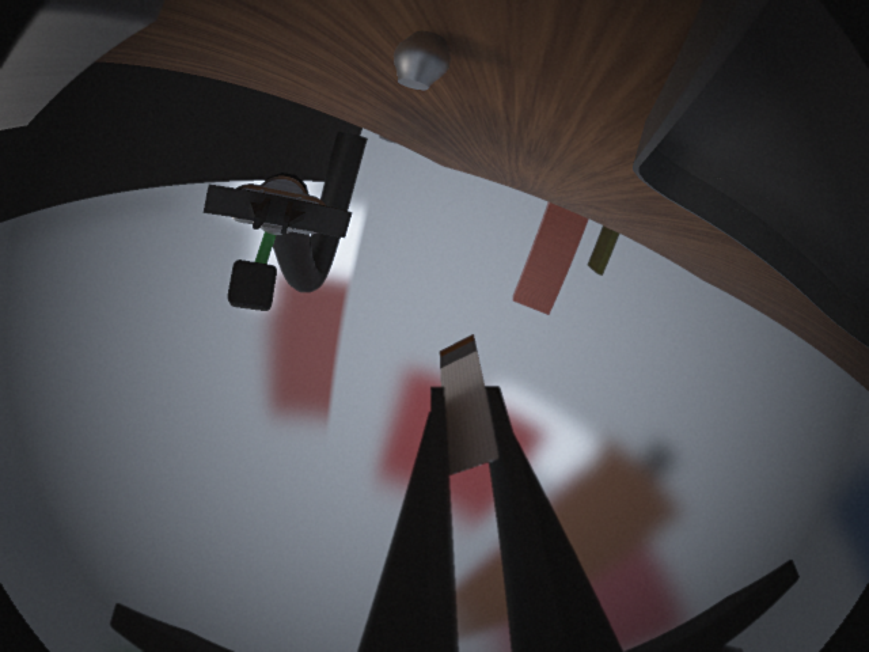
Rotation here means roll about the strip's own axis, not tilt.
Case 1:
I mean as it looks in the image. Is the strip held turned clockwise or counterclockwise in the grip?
Counterclockwise
